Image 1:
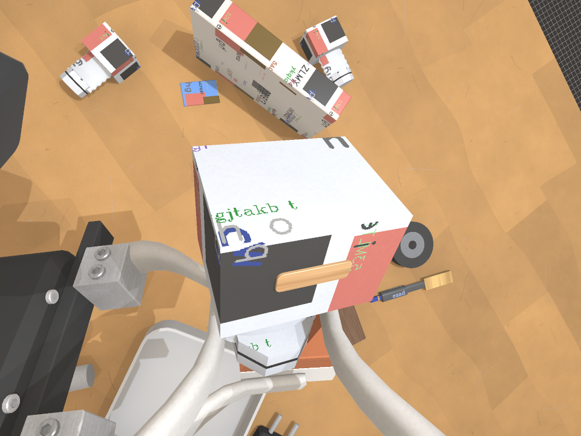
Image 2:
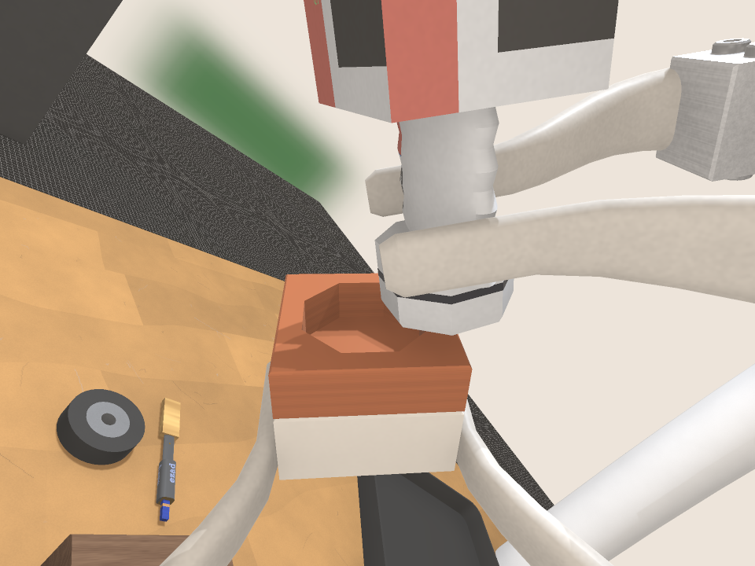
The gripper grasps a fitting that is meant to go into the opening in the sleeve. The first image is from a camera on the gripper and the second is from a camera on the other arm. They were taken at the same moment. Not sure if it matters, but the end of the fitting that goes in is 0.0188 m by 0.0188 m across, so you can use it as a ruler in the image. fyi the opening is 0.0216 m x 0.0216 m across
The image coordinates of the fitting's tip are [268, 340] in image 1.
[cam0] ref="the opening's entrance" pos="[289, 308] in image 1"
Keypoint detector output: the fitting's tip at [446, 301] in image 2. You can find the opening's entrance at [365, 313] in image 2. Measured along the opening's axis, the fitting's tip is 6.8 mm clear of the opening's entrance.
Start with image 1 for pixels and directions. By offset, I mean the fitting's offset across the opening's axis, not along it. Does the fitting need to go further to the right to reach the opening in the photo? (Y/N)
Y
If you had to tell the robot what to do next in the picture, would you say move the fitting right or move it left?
I'd say move it right.
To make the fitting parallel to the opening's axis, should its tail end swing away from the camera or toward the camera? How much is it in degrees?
Toward, 8°
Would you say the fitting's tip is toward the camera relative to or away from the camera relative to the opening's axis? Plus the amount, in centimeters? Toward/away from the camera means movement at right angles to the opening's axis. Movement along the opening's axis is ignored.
Toward, 1.32 cm
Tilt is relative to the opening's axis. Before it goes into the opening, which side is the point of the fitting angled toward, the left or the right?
It's angled toward the left.
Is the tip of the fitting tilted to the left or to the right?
The tip is tilted to the left.
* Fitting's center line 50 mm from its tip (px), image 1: [294, 193]
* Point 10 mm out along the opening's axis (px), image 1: [292, 292]
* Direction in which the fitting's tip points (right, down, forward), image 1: [-0.13, 0.74, 0.66]
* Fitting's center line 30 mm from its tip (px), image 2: [438, 95]
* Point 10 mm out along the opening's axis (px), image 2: [367, 262]
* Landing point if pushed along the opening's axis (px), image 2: [442, 336]
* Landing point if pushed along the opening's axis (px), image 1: [267, 349]
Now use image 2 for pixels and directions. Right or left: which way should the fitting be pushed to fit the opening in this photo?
It should be pushed to the left.
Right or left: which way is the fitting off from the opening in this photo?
It's off to the right.
